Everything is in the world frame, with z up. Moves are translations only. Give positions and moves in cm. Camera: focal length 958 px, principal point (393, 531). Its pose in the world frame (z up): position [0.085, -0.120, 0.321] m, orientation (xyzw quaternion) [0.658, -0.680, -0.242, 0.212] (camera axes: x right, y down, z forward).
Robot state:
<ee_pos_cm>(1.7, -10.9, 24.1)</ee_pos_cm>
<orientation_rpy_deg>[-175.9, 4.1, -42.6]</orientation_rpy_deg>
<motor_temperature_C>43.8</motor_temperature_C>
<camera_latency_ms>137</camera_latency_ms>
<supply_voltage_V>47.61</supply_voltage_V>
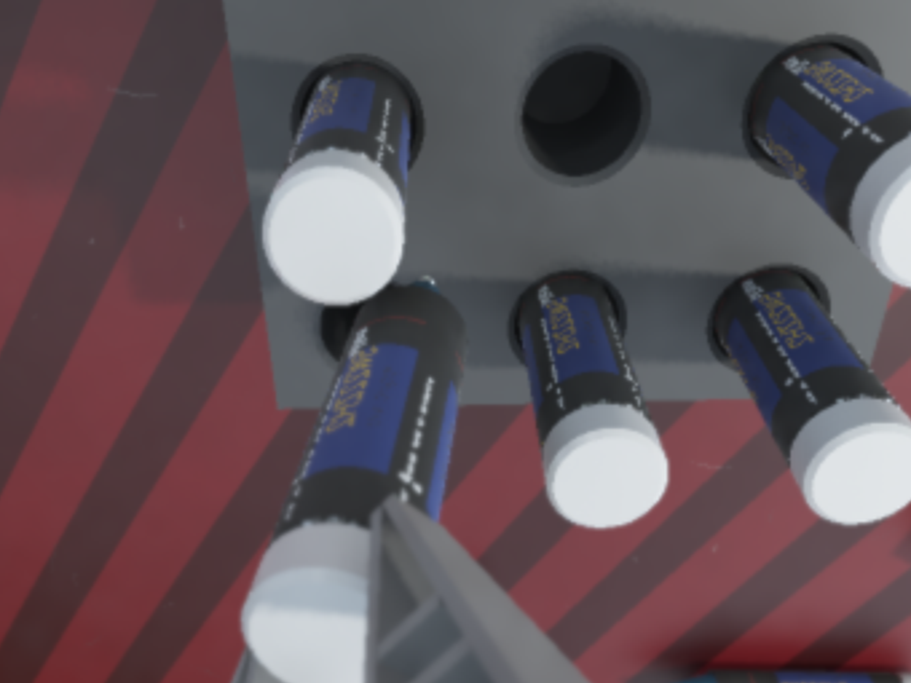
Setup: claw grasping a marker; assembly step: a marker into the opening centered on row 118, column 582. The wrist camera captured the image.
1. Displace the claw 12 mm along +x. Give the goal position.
(2.9, -10.9, 24.1)
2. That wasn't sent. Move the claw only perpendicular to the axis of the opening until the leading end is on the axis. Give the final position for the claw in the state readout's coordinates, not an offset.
(4.0, -13.6, 24.1)
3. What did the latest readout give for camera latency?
137 ms
